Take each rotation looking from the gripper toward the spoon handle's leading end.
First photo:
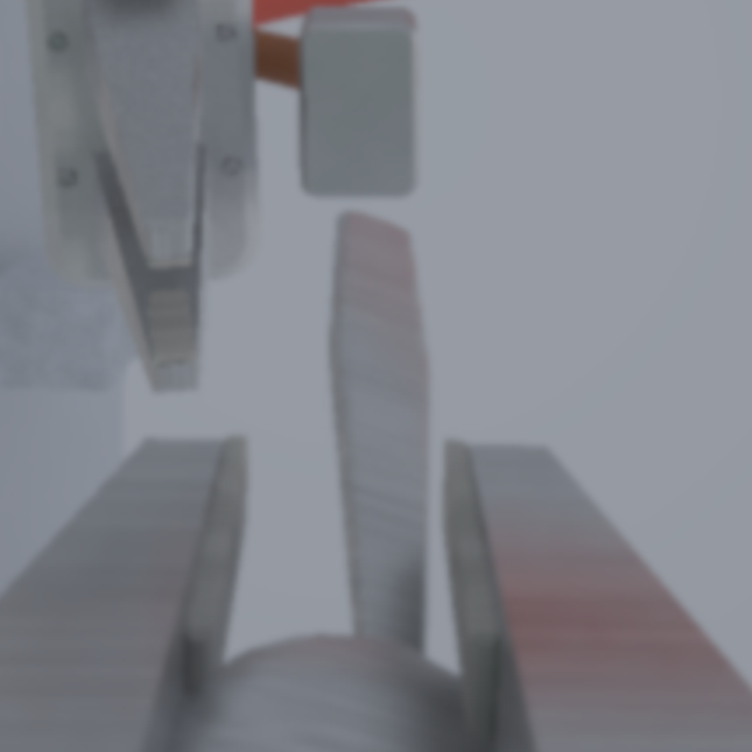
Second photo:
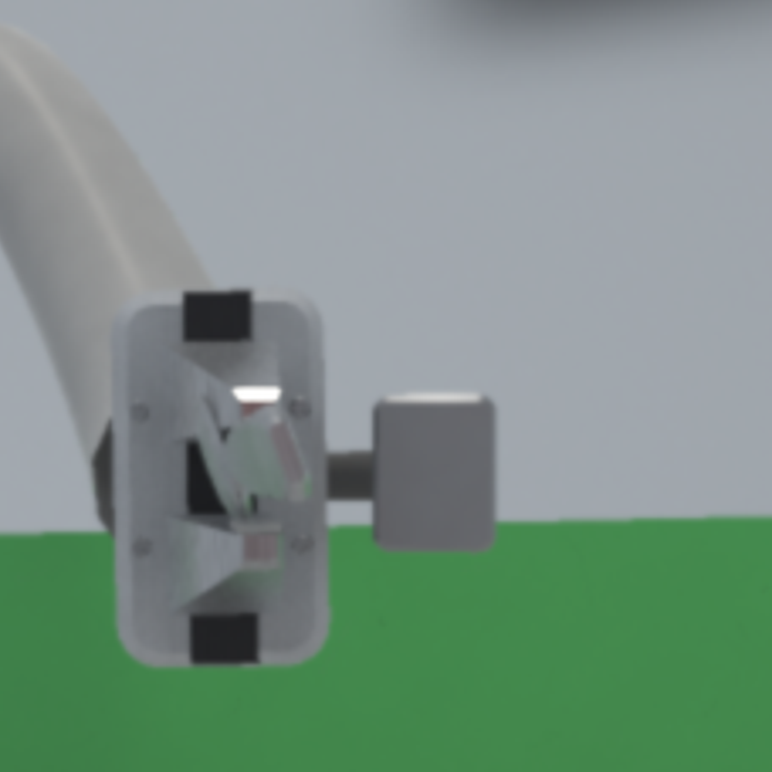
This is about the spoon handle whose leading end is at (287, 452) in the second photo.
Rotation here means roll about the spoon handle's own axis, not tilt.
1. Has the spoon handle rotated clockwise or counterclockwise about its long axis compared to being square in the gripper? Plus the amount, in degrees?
clockwise, 19°
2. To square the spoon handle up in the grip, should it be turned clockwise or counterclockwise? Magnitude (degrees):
counterclockwise, 19°
